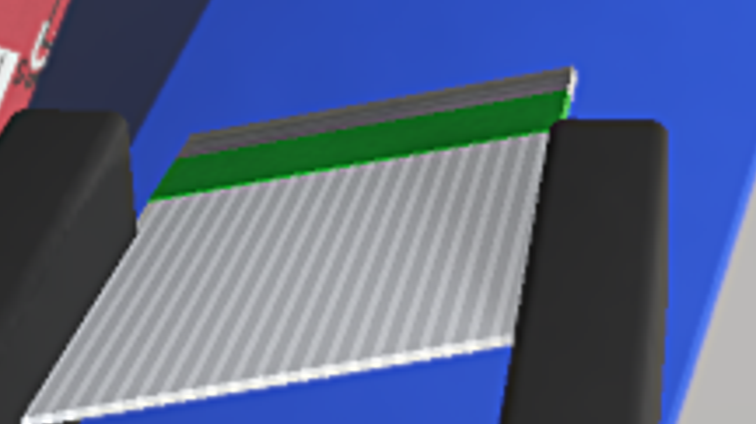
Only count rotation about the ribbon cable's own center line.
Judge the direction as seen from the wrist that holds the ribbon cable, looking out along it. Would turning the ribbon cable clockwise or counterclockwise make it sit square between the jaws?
Clockwise

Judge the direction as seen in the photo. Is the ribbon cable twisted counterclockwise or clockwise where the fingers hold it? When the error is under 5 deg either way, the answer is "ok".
Counterclockwise

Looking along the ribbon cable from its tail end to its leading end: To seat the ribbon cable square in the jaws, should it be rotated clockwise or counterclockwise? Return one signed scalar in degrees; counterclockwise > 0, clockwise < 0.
-12

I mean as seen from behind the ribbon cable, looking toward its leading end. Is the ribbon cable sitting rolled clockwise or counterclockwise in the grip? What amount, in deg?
Counterclockwise, 12 deg
